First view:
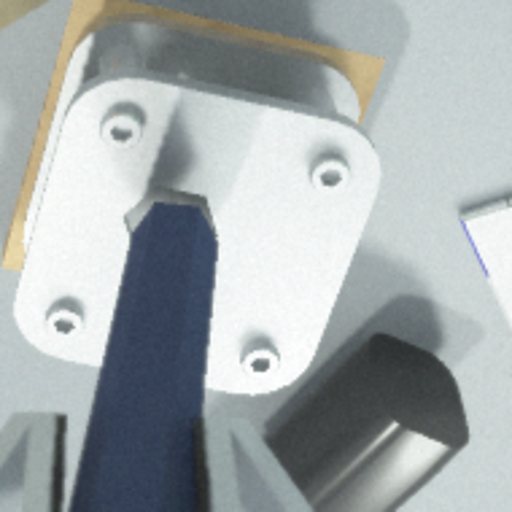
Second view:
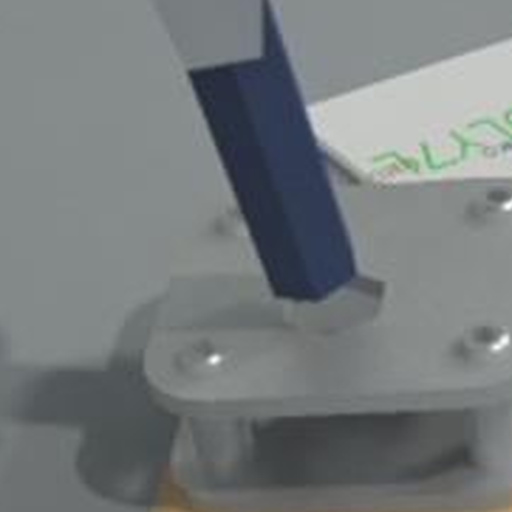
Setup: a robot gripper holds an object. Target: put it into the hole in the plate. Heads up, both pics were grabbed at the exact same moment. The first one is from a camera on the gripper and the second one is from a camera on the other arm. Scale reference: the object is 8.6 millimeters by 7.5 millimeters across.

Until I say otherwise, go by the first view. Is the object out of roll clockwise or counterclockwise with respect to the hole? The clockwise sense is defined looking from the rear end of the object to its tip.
Counterclockwise
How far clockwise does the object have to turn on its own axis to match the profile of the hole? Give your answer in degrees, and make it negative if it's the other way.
12.2
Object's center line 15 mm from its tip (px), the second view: (265, 138)
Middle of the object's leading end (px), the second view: (313, 269)
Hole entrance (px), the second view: (333, 301)
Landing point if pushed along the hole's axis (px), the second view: (319, 302)
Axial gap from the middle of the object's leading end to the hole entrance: 3.5 mm
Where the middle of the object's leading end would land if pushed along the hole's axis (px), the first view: (173, 215)
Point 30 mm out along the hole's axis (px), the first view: (184, 473)
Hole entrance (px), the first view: (170, 226)
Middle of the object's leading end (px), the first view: (175, 238)
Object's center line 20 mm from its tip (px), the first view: (153, 370)
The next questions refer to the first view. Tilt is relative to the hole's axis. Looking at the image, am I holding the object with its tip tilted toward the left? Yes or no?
No
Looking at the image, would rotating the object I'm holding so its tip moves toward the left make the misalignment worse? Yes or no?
No
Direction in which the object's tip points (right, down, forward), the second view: [0.24, 0.68, 0.69]
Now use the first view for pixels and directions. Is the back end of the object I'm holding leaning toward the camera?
Yes.
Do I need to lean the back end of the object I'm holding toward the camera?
No.
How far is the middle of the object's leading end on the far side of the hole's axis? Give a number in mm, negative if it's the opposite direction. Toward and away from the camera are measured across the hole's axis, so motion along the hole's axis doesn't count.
-1.2
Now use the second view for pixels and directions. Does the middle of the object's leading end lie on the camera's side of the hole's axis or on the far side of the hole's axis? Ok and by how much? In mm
0.3 mm to the far side
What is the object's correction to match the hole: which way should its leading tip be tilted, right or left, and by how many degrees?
Left, 6.8 degrees
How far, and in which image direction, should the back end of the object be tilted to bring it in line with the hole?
6.8° to the right
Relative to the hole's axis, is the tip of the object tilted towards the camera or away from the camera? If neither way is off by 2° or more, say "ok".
Away
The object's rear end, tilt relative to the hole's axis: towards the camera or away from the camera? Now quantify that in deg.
7.5° towards
